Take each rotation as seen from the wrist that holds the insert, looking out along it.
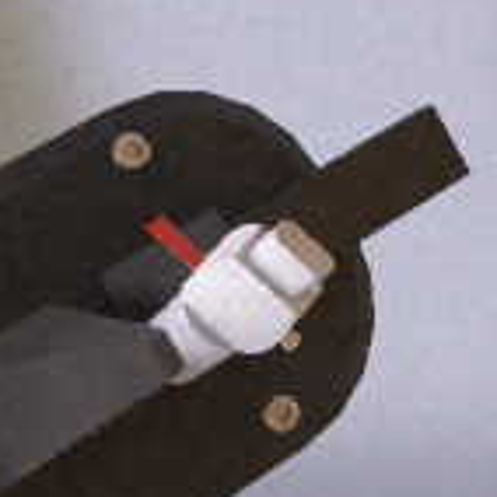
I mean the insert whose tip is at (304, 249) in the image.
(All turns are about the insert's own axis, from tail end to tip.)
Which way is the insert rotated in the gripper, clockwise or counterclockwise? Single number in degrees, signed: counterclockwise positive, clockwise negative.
-17
